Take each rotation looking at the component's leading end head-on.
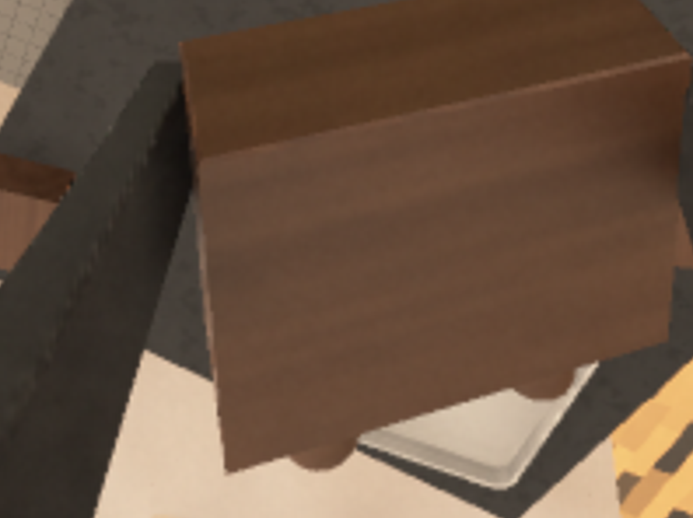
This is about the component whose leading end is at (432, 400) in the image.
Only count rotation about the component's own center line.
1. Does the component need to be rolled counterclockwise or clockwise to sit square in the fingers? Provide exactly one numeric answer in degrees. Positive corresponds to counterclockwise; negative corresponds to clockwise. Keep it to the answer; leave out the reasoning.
19

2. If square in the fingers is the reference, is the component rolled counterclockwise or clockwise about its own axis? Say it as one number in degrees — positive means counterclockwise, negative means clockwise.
-19
